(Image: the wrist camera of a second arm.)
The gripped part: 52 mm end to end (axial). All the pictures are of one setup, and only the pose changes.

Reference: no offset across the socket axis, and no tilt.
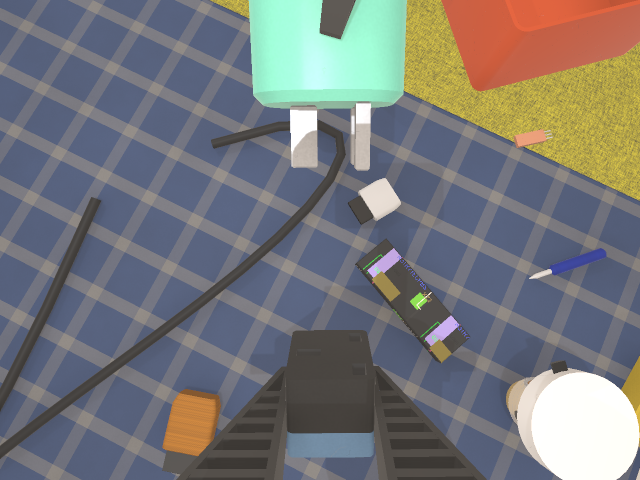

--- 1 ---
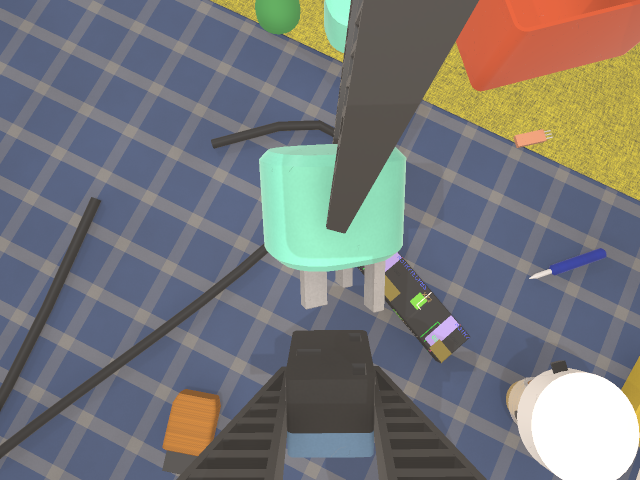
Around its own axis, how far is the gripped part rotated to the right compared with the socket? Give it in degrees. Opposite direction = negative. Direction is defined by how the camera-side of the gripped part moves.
+25

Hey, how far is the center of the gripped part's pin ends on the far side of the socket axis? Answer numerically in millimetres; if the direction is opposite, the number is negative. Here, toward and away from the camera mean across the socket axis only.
+3.0
